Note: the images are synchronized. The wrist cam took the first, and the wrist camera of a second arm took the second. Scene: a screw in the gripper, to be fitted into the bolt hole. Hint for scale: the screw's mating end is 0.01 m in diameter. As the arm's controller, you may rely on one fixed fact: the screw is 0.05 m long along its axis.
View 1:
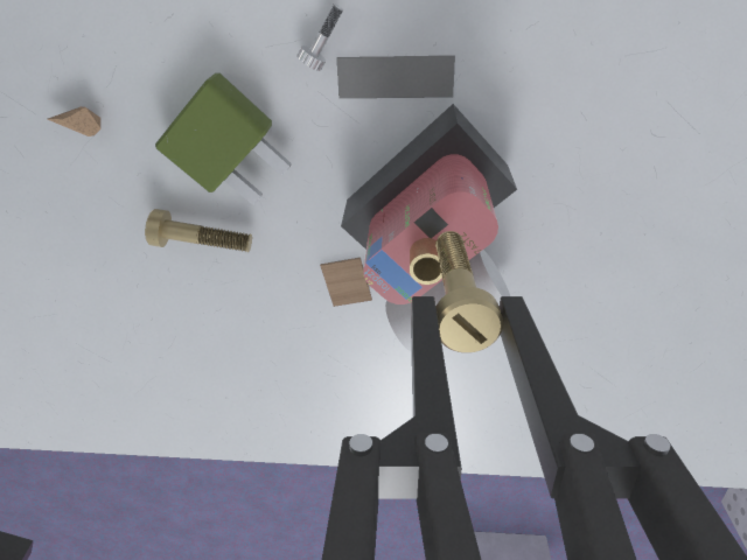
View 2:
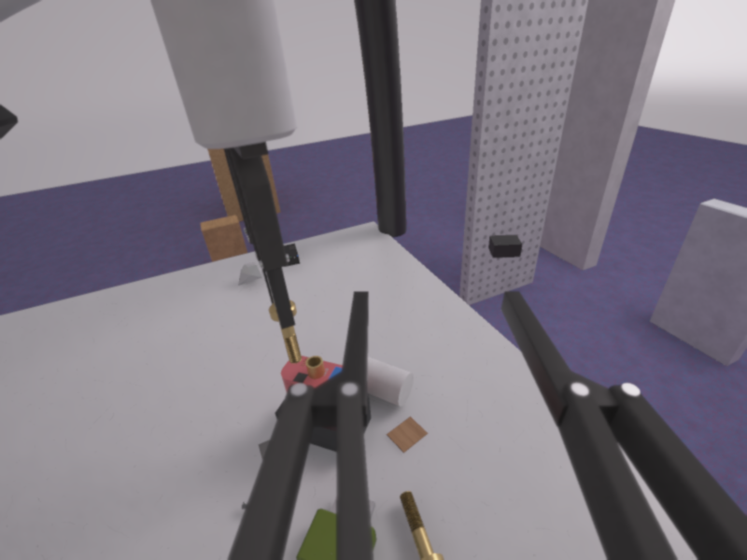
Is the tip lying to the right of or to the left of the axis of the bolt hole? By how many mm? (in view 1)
right, 9 mm

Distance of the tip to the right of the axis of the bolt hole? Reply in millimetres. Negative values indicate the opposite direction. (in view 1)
9

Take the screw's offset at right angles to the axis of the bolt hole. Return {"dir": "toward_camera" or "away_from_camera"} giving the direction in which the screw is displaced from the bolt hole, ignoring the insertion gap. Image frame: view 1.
{"dir": "toward_camera"}

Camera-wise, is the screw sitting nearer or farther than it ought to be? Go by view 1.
nearer

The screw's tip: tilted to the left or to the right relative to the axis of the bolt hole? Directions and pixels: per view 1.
left

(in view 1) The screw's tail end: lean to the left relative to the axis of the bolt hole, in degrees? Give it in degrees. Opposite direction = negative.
-3

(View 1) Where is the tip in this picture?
(449, 242)

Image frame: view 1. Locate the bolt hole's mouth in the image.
(427, 269)

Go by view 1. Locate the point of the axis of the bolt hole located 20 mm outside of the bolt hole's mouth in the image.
(428, 299)

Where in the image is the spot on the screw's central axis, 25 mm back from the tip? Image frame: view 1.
(458, 280)

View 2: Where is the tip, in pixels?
(295, 359)

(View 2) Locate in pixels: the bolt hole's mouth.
(314, 361)

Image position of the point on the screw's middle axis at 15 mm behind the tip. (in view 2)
(291, 344)

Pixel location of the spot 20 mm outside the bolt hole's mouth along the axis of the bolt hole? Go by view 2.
(310, 342)

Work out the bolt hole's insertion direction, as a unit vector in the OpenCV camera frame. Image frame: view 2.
[0.07, 0.83, 0.55]

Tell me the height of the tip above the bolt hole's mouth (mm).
2 mm

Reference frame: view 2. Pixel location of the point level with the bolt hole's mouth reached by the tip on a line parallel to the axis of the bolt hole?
(296, 361)

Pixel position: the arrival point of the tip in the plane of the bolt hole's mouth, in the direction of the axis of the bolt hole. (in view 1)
(449, 240)

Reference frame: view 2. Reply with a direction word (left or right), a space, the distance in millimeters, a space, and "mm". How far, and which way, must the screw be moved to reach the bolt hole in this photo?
right 13 mm

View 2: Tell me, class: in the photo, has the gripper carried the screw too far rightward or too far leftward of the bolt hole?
It has carried it too far leftward.
